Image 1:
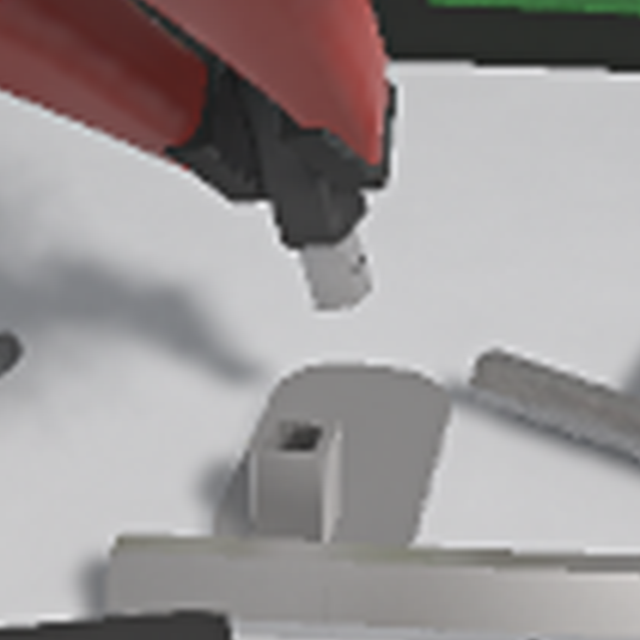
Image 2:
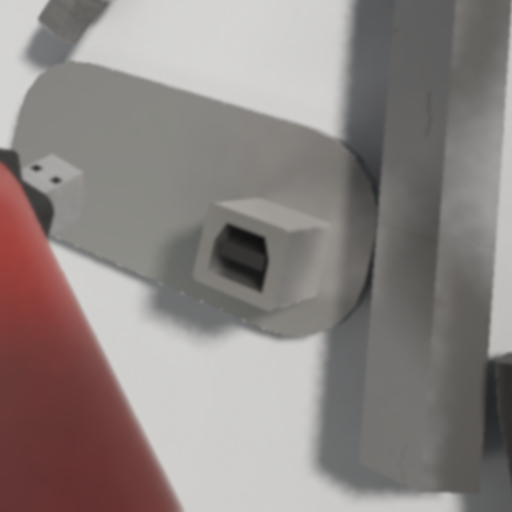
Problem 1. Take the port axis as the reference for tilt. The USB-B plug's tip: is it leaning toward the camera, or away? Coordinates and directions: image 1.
toward
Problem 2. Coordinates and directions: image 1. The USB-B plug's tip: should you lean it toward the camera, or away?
away
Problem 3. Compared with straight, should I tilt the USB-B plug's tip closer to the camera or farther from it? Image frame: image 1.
Farther from the camera.
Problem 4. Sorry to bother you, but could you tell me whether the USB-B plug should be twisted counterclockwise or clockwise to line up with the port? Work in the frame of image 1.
Counterclockwise
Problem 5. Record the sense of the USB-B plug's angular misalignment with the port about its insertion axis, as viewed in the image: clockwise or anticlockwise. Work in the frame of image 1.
clockwise
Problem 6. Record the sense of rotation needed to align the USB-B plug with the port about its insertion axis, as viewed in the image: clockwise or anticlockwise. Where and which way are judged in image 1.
anticlockwise
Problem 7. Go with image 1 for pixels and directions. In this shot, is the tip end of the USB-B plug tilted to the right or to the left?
It's tilted to the right.
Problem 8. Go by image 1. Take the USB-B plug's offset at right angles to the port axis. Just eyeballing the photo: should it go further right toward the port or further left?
It should go further left.
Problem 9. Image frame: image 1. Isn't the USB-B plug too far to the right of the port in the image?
Yes
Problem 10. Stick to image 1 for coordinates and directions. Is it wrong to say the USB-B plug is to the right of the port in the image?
No
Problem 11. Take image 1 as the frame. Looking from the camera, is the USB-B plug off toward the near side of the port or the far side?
Far side
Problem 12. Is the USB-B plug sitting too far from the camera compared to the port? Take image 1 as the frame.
Yes
